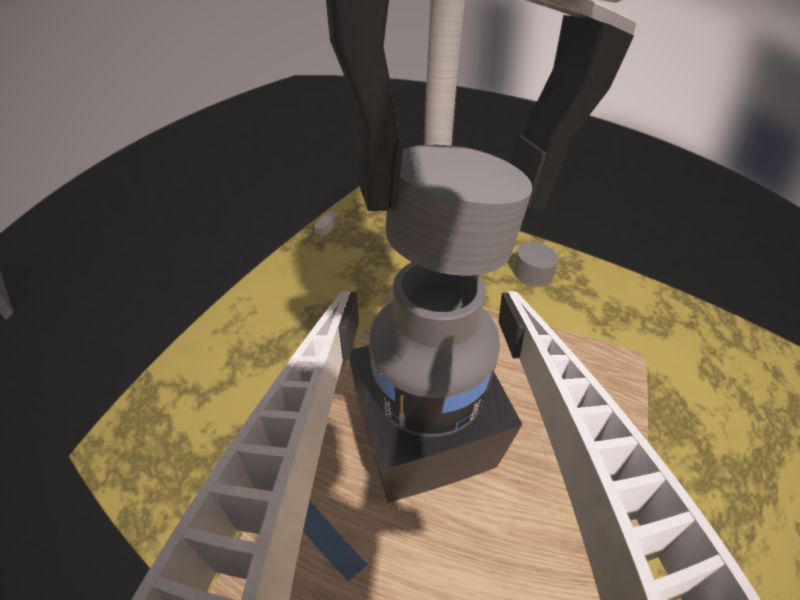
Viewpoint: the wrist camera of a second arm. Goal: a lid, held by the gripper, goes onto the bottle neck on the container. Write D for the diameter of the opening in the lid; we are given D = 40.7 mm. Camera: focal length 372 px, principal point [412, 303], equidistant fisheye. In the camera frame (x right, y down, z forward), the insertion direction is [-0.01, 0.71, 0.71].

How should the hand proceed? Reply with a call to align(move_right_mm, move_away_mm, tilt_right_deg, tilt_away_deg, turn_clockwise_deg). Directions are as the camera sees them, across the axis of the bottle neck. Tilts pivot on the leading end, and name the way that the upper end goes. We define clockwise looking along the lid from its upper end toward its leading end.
align(-2.0, 5.6, -6, -2, 0)
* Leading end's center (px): [449, 235]
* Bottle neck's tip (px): [439, 284]
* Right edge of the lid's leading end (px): [511, 246]
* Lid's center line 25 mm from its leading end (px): [462, 170]
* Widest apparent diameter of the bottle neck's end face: 89 px
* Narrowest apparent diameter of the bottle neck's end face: 60 px
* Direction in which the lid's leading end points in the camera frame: [-0.12, 0.72, 0.68]
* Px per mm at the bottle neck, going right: 2.4
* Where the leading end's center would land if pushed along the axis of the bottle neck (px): [443, 294]
